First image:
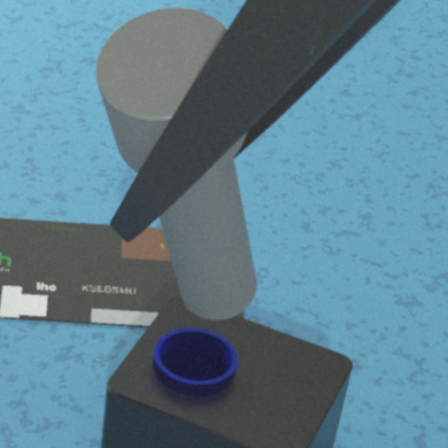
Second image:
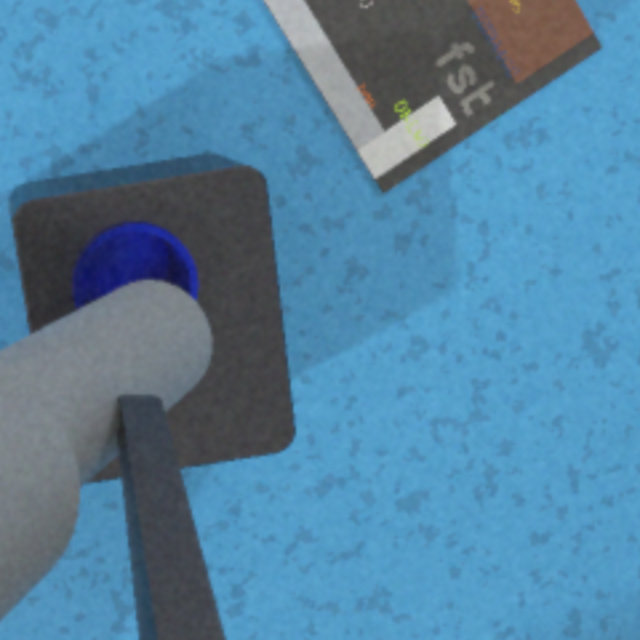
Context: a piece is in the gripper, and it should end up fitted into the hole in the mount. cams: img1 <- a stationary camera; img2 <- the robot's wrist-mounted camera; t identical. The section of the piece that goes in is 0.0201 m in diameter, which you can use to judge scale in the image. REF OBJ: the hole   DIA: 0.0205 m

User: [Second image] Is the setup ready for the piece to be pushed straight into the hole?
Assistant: No. Tilt the piece's back end 26° right, pivoting on its leading end. Shift the piece 4.0 mm up in the image. Then guide it straight in.
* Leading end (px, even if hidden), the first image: [219, 288]
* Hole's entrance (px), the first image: [195, 355]
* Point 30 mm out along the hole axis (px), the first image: [208, 270]
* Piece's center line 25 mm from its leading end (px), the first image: [207, 238]
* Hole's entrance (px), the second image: [135, 286]
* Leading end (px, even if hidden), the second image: [154, 339]
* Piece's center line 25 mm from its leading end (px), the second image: [102, 375]
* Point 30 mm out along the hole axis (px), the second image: [159, 320]
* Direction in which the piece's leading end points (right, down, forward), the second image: [0.41, -0.19, 0.89]
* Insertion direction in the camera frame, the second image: [-0.03, -0.20, 0.98]
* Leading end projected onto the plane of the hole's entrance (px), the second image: [134, 307]
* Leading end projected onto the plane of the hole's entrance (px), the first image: [207, 362]
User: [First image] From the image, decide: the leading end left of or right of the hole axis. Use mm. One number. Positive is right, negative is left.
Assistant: 3.5
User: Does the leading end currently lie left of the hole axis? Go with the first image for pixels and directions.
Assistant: No
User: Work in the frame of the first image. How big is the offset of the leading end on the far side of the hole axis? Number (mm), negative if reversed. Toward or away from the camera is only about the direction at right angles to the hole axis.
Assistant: -1.9
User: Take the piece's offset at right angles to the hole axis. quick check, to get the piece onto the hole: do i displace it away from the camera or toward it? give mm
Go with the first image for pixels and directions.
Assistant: away from the camera, 1.9 mm
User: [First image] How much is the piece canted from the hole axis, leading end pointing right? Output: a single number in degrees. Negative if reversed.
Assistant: 11
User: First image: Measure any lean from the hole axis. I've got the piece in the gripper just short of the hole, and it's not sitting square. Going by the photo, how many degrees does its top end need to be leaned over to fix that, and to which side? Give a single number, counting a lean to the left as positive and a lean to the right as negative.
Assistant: -11°
